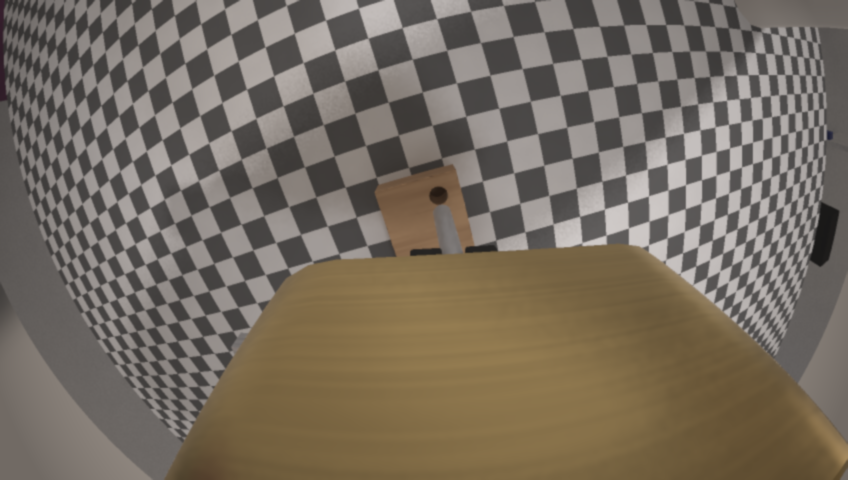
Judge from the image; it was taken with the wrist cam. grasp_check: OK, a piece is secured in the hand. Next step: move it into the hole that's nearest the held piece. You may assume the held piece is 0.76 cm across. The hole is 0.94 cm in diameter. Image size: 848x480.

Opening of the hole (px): x=438, y=195
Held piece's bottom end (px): x=441, y=212
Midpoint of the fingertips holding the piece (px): x=453, y=256
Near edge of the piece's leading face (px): x=440, y=204
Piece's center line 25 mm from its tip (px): x=450, y=245
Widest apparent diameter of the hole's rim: 19 px
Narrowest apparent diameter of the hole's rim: 18 px
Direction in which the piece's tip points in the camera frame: [-0.07, -0.54, 0.84]
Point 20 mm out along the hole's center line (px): x=441, y=207
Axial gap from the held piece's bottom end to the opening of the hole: 27 mm
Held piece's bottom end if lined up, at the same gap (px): x=442, y=212
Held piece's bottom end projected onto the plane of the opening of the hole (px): x=438, y=195

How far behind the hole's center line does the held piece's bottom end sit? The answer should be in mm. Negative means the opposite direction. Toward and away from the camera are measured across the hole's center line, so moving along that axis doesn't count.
0

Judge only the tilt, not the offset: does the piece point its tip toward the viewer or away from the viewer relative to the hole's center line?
Toward

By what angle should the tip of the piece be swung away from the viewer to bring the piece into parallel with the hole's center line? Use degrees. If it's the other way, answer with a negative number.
10.1

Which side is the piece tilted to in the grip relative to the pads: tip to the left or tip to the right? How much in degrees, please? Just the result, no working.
Left, 2.4 degrees
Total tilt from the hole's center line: 10.1 degrees
